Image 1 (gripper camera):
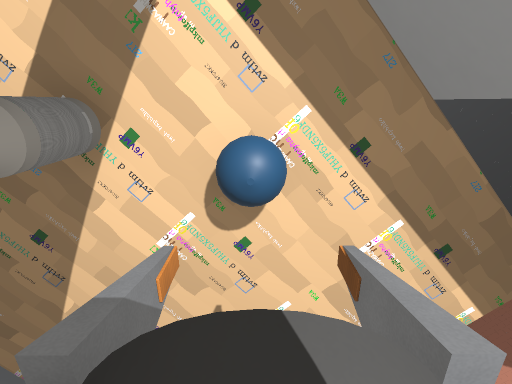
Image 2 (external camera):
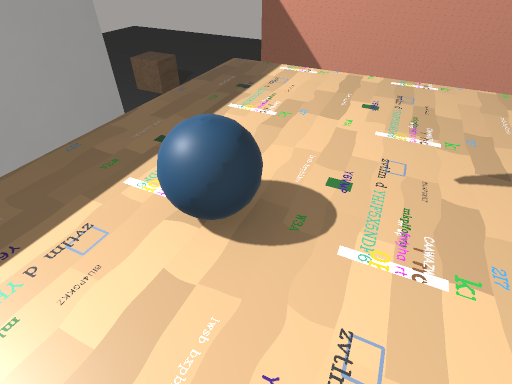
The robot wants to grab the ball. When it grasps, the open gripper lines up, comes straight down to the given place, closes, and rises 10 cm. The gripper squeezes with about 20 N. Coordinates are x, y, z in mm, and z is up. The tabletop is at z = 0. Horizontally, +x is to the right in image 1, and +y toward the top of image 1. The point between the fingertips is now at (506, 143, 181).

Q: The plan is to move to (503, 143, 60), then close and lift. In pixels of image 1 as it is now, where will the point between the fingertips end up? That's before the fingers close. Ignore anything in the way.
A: (253, 178)

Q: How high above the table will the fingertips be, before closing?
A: 60 mm

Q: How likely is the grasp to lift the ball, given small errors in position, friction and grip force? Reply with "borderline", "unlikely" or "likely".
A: unlikely

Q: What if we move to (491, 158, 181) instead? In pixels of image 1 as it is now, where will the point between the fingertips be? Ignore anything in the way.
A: (221, 224)

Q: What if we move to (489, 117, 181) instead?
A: (220, 303)

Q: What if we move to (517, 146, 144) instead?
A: (276, 214)

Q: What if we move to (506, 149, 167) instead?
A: (258, 227)
